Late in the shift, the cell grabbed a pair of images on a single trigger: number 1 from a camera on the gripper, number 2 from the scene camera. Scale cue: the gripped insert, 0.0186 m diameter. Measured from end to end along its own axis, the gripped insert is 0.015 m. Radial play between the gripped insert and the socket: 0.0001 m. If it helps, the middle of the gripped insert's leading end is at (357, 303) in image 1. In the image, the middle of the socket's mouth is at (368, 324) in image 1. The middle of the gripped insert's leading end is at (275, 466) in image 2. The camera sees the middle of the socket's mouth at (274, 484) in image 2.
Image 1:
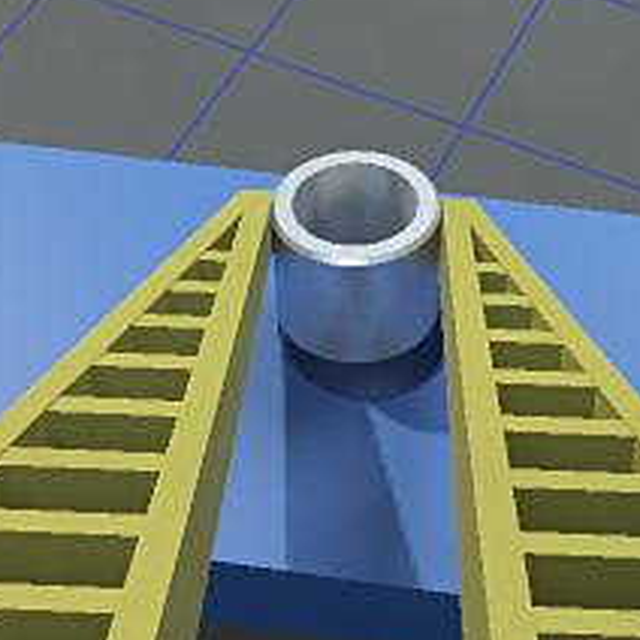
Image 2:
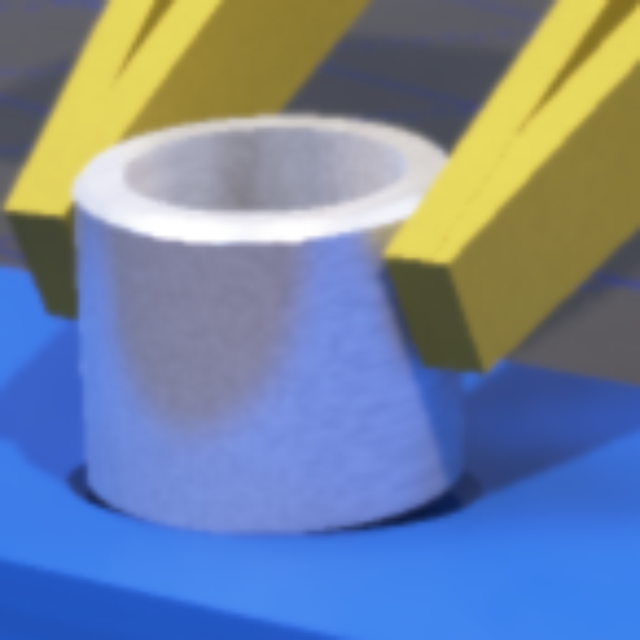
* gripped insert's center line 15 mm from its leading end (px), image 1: (355, 204)
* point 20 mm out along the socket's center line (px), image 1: (369, 211)
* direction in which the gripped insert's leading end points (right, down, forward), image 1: [0.01, 0.75, 0.66]
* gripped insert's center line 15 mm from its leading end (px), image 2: (264, 174)
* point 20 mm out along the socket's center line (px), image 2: (283, 84)
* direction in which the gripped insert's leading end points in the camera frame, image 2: [0.05, 0.91, 0.41]
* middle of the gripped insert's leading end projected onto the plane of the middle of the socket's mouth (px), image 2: (274, 494)
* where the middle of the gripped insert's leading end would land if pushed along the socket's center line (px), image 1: (357, 310)

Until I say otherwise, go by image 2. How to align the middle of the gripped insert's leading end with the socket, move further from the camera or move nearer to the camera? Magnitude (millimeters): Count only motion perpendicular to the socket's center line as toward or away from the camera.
further, 2.4 mm

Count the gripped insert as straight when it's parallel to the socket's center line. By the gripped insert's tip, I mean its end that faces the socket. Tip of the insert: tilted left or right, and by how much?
Right by 3°

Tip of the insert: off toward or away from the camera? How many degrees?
Away, 7°

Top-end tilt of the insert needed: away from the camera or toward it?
The top end needs tilting 7° away from the camera.

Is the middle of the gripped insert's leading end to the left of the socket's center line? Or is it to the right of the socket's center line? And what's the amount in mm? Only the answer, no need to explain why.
0.0 mm
